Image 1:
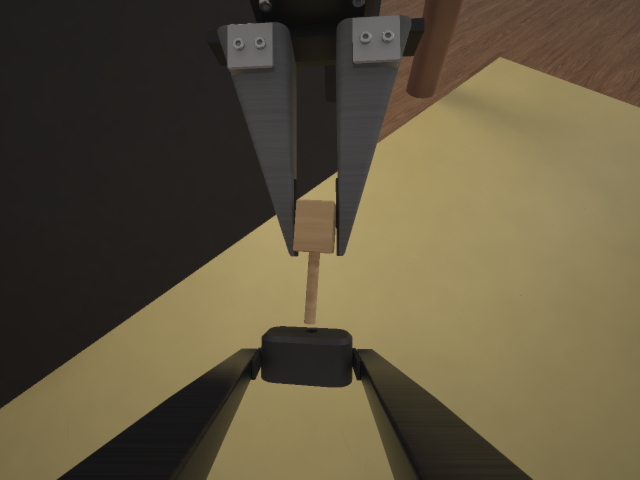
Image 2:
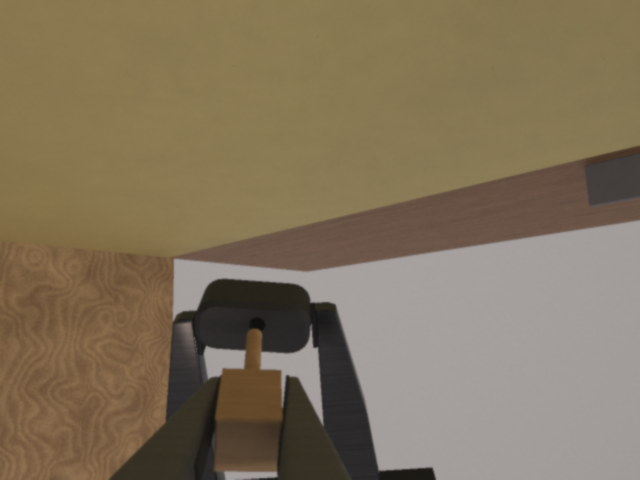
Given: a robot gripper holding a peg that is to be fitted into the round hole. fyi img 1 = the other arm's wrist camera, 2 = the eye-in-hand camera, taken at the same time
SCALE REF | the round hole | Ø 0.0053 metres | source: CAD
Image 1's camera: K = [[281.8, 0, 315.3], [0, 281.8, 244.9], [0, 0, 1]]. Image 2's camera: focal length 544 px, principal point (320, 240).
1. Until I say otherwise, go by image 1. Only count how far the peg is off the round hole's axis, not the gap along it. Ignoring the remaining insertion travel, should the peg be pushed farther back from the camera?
Yes.
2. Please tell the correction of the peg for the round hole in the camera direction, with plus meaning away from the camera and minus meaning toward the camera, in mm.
+1.6 mm
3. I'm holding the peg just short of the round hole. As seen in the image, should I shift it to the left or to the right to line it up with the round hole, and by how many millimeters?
To the right, 0.7 mm
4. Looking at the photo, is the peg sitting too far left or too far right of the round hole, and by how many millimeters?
Too far left, 0.7 mm
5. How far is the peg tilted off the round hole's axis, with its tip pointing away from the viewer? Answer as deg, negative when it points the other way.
0
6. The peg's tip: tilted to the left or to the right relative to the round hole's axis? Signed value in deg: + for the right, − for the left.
-3
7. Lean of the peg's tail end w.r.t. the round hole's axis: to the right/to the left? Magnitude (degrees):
3° right
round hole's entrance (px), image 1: (311, 331)
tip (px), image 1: (309, 323)
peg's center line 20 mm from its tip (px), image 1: (313, 274)
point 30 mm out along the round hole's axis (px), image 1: (311, 259)
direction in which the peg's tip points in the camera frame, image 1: [-0.07, 1.00, -0.01]
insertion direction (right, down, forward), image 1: [-0.01, 1.00, -0.02]
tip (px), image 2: (254, 335)
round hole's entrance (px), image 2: (257, 324)
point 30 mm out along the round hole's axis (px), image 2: (247, 380)
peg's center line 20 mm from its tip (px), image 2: (252, 372)
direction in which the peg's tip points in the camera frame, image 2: [-0.08, -0.35, 0.93]
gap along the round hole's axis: 3.7 mm
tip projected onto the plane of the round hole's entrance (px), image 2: (255, 329)
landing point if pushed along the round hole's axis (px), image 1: (309, 332)
